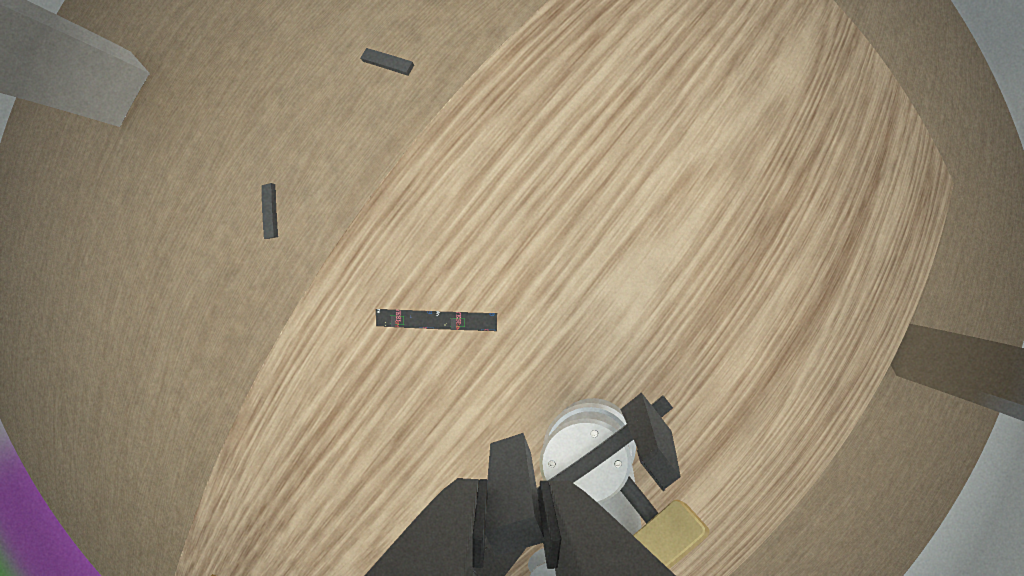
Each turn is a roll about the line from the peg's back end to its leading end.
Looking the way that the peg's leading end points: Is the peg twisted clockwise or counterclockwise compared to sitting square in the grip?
Counterclockwise

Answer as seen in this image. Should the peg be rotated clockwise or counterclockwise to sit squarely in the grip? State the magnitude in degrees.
Clockwise, 22°

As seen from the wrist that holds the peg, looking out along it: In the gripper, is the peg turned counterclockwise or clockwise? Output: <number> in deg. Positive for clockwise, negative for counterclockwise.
-22

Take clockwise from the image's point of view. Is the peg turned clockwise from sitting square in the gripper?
No
